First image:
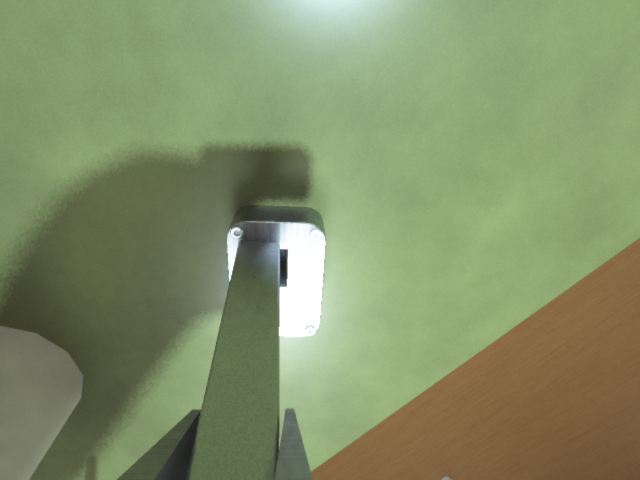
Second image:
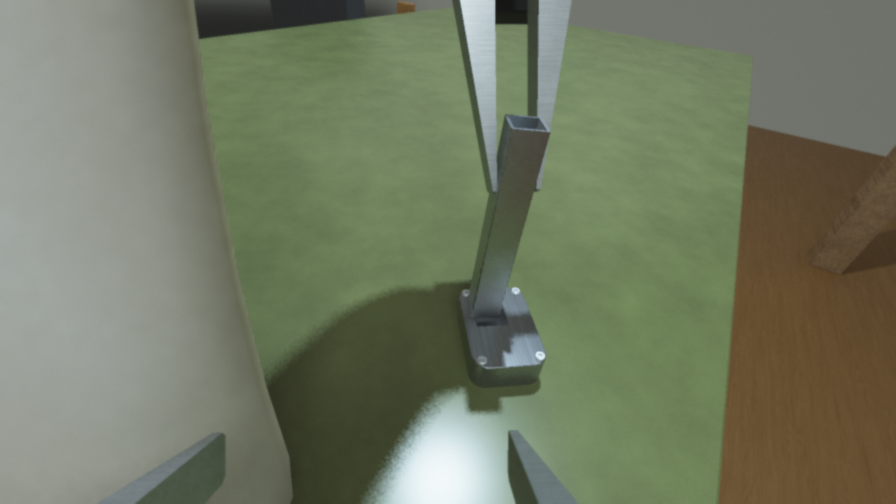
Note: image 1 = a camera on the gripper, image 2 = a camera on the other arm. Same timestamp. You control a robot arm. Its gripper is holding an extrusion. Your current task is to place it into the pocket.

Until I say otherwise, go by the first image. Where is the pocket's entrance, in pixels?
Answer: (265, 268)

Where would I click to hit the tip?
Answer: (258, 259)

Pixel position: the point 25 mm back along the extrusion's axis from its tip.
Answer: (255, 287)

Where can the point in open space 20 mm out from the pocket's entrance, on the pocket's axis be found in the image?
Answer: (262, 290)

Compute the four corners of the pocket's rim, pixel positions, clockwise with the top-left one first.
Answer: (244, 249), (286, 250), (285, 285), (245, 285)

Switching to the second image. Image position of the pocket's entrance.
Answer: (489, 313)

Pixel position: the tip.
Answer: (483, 306)

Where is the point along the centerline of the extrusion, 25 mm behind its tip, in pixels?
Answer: (489, 281)

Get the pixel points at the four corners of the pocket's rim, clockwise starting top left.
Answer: (472, 303), (500, 302), (507, 323), (477, 325)

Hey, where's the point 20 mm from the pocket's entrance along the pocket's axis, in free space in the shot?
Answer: (493, 293)

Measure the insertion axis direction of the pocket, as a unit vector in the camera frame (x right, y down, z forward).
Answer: [-0.07, 0.78, 0.62]

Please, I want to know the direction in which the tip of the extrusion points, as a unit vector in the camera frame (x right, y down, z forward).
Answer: [-0.11, 0.78, 0.62]

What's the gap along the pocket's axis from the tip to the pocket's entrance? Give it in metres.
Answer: 0.0010 m

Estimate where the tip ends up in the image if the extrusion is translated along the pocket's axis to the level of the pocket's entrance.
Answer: (483, 307)

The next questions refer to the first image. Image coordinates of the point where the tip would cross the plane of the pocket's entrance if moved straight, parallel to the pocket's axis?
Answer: (258, 258)

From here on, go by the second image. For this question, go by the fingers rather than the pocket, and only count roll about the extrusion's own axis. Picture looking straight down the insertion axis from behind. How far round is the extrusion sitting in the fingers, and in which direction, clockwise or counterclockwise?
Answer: 7° clockwise

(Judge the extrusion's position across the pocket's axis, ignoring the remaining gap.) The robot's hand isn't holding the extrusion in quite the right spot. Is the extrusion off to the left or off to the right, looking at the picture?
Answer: It's off to the left.

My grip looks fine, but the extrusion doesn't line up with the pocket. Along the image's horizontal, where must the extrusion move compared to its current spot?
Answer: To the right of it.

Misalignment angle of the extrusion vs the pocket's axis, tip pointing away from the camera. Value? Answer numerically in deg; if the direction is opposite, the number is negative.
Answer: -1

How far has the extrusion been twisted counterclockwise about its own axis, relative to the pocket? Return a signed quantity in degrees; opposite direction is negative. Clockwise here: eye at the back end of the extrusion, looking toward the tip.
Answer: -4

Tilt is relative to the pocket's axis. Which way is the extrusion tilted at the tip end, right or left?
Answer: Left

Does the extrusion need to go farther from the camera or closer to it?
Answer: Closer to the camera, by 4.1 mm.

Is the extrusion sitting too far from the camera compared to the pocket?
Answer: Yes

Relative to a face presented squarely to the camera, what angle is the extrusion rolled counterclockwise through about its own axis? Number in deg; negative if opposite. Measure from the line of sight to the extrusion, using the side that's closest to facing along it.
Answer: 17
